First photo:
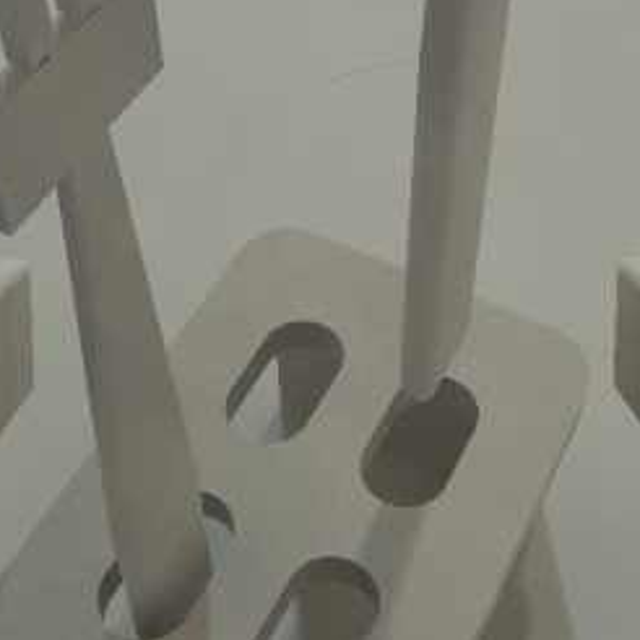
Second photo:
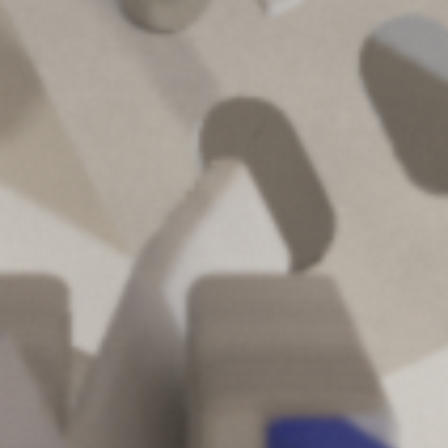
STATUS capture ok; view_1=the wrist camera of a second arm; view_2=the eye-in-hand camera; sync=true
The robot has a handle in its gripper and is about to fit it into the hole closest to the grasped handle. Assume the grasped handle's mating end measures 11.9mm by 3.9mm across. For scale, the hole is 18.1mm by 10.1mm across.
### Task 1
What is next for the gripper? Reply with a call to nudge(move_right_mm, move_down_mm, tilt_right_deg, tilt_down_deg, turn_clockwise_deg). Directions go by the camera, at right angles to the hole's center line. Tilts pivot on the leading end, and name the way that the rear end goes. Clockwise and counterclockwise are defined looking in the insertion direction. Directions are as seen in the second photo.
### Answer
nudge(0.3, -0.7, 0, 0, 0)

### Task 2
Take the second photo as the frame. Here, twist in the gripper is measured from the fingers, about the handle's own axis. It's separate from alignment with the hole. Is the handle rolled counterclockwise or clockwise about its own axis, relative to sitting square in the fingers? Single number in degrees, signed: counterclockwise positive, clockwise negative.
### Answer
27
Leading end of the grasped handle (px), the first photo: [432, 373]
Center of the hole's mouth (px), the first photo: [420, 438]
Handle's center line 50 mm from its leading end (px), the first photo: [467, 12]
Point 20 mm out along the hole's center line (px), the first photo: [429, 334]
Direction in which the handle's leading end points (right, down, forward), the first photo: [-0.01, 0.67, 0.74]
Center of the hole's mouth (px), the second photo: [264, 186]
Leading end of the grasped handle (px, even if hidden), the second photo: [251, 212]
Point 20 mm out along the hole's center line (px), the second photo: [247, 217]
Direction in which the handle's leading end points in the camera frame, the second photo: [0.12, -0.12, 0.99]
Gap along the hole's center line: 12.6 mm
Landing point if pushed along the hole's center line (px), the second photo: [261, 193]
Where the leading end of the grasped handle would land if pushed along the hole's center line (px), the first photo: [426, 437]
